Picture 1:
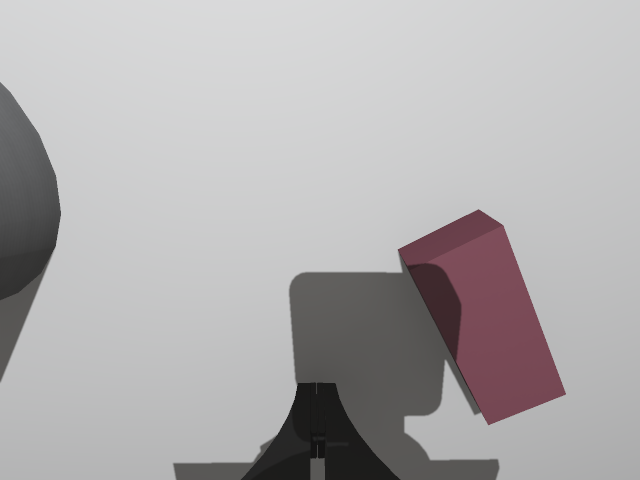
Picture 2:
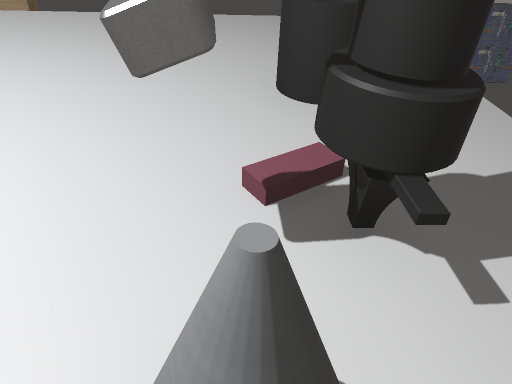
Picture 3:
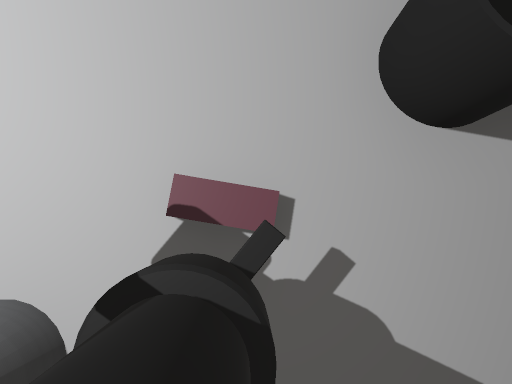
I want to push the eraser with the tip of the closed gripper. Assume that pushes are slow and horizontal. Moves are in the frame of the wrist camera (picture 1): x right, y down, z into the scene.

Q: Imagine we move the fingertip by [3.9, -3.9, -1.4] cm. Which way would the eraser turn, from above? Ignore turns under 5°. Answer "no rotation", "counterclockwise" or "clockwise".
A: clockwise
